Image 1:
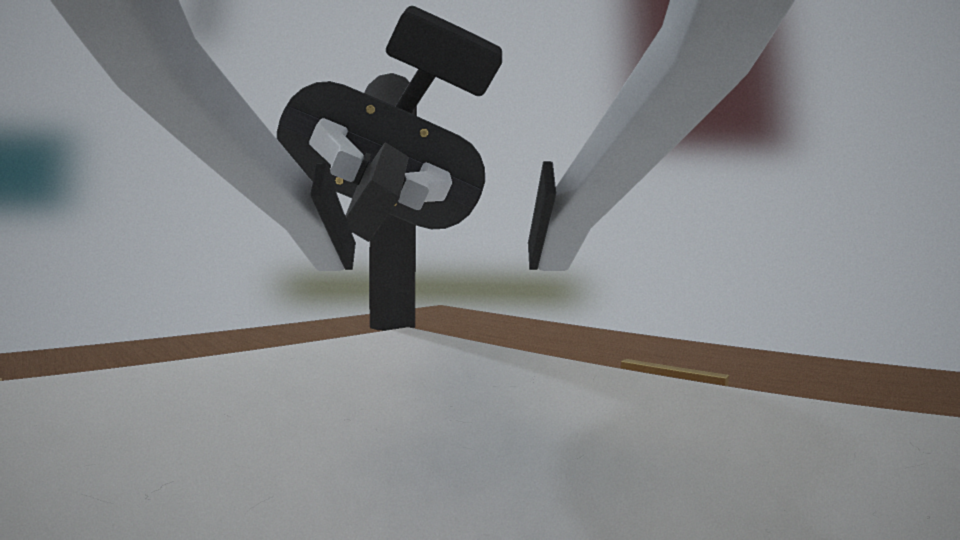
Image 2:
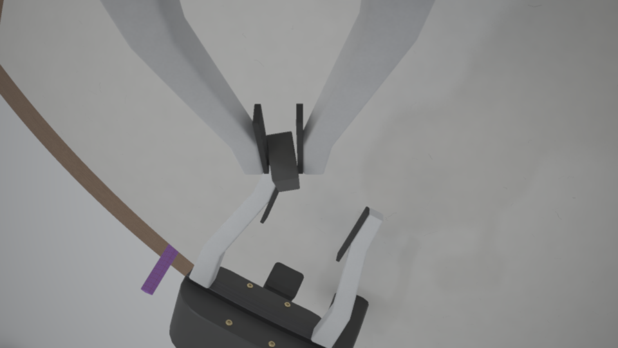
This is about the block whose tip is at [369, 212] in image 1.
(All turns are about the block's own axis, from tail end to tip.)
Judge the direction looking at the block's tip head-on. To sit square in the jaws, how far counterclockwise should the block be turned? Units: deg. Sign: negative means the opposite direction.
9
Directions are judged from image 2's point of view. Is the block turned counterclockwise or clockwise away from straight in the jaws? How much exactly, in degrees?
Counterclockwise, 9°
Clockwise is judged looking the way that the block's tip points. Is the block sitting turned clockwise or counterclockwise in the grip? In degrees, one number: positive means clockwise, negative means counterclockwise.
-9
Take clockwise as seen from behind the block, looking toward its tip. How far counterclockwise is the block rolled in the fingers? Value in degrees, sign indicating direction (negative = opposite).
9
